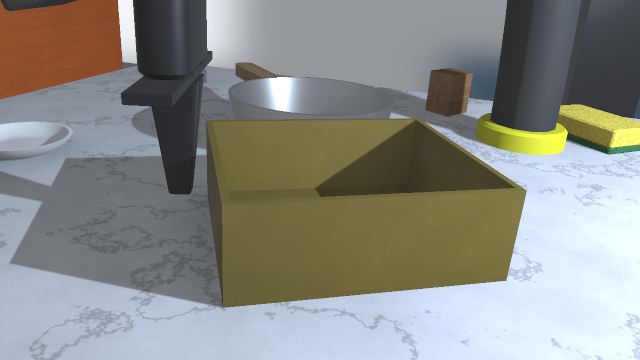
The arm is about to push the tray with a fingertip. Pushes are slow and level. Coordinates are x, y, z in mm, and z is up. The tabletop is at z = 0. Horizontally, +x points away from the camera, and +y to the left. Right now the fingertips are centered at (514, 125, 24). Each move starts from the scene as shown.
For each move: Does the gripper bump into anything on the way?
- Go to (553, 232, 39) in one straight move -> No
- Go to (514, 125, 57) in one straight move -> No
